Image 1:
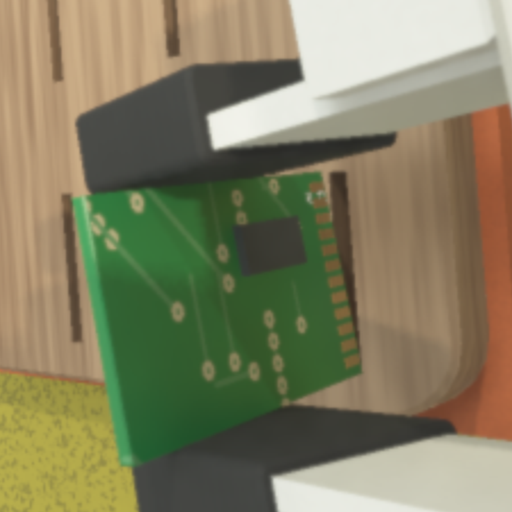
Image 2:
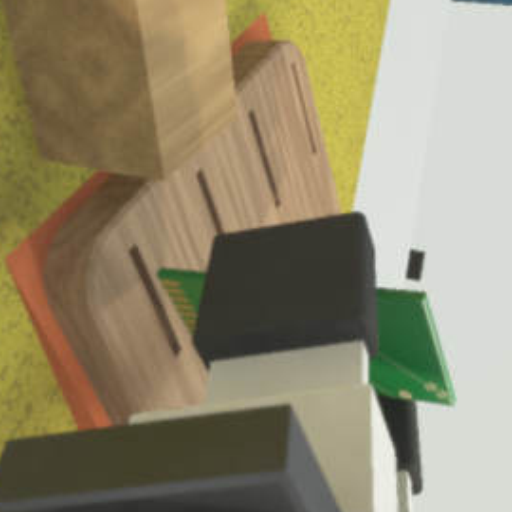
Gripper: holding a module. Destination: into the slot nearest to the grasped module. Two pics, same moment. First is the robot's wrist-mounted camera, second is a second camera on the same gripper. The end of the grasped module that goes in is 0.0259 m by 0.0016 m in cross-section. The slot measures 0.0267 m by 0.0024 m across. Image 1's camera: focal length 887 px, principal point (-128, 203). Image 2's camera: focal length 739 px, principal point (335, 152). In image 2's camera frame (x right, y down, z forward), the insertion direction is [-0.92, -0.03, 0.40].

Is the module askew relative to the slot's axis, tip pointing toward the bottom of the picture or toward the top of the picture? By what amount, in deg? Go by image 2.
down, 1°

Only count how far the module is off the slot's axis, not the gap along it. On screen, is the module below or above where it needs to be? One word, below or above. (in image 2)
below

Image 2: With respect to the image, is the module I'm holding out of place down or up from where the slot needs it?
down

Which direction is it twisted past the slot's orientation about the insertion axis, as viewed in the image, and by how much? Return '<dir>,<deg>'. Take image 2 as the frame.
counterclockwise,6

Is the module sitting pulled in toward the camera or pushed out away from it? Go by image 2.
Pulled in toward the camera, 1.4 mm.

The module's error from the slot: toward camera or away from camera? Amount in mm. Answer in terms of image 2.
Toward camera, 1.4 mm.

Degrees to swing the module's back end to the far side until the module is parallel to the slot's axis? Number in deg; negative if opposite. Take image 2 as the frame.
1
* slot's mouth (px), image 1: (345, 269)
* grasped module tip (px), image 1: (336, 271)
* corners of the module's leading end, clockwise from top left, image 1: (309, 173), (322, 170), (363, 372), (350, 373)
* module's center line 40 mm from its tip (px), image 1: (145, 319)
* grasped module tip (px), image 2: (186, 320)
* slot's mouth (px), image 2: (156, 303)
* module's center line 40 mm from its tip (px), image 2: (398, 347)
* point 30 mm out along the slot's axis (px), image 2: (302, 323)
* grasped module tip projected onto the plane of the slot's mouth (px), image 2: (149, 315)
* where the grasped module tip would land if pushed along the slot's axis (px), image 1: (365, 266)
